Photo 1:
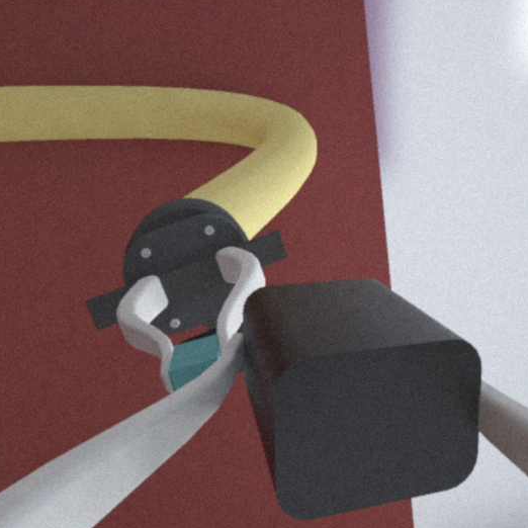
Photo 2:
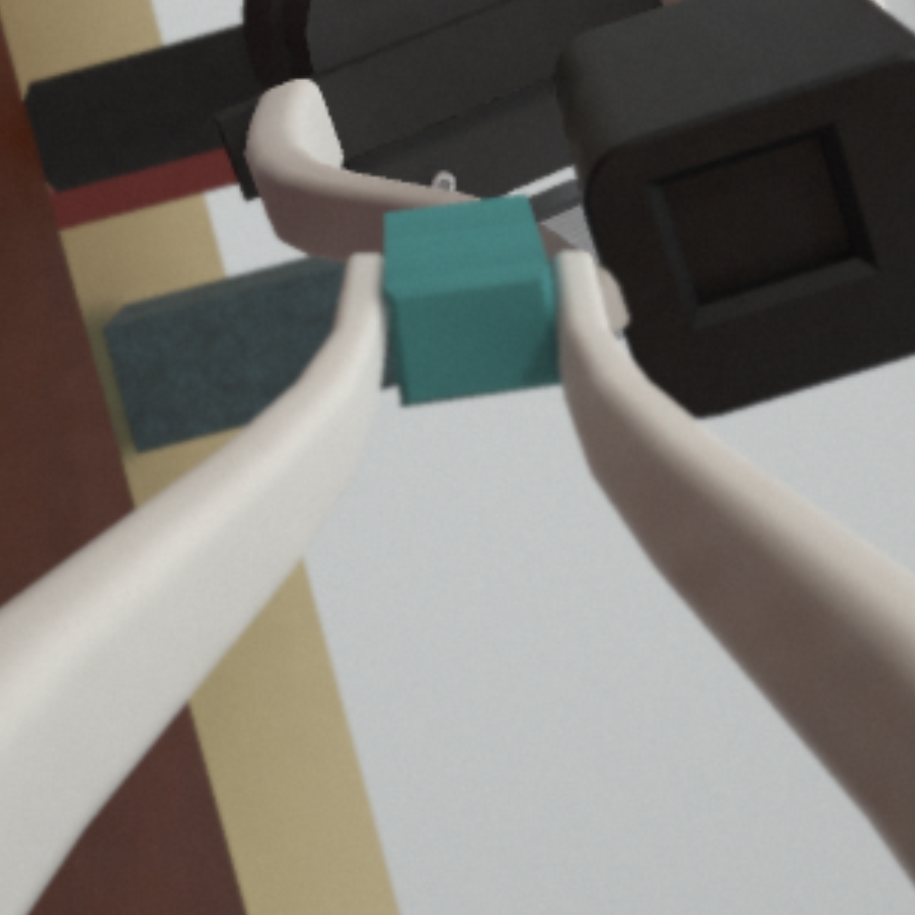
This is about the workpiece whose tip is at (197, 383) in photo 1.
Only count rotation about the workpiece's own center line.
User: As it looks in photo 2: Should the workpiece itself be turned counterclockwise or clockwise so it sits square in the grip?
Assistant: clockwise

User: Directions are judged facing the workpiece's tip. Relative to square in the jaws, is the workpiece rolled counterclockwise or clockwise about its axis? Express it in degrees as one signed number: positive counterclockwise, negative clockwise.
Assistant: -6.5

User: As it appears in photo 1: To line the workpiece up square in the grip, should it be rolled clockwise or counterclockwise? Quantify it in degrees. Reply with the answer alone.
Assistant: counterclockwise, 6.5 degrees

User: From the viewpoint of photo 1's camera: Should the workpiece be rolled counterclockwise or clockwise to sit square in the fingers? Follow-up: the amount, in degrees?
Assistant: counterclockwise, 6.5 degrees
